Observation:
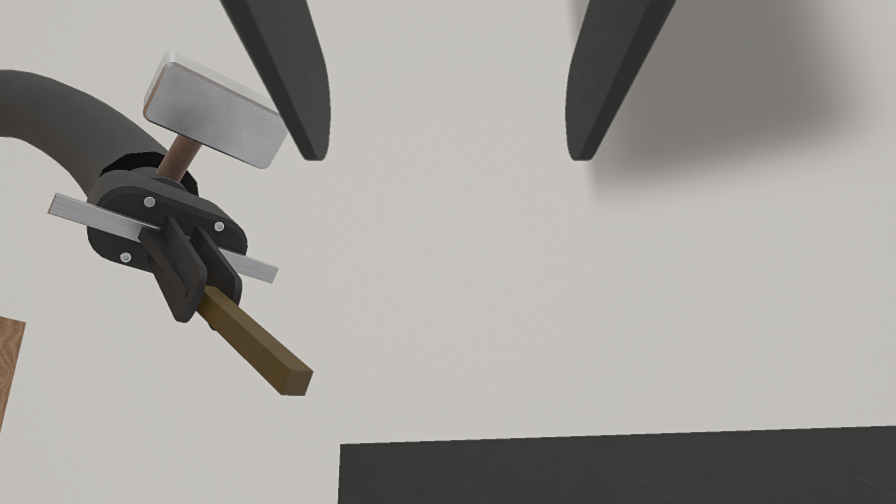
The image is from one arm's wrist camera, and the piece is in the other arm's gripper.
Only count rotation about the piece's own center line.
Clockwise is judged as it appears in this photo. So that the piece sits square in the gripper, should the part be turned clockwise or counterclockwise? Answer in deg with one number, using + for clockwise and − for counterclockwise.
+4.4
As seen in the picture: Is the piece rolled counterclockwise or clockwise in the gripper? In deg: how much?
Counterclockwise, 4.4 degrees
